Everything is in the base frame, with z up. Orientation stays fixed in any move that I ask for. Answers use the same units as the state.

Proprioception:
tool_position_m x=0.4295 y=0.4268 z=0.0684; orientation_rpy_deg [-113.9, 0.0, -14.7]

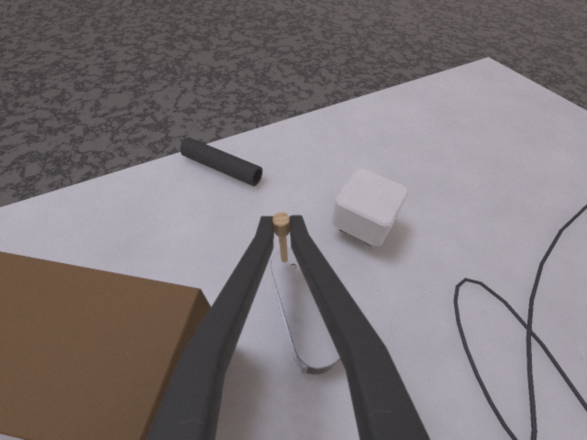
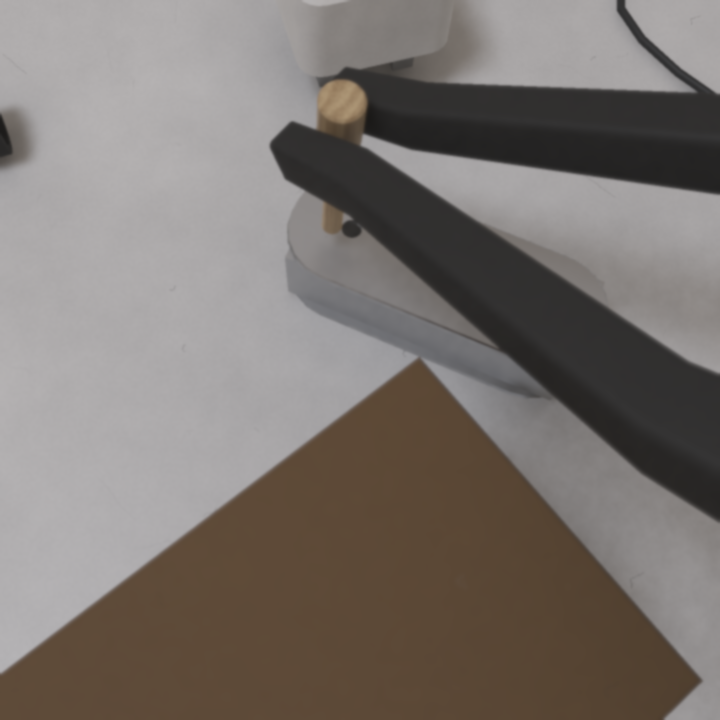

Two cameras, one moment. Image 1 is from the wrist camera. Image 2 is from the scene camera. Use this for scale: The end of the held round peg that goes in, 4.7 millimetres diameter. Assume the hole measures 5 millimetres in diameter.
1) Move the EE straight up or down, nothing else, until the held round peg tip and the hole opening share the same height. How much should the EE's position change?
x=0.0000 y=0.0000 z=-0.0081
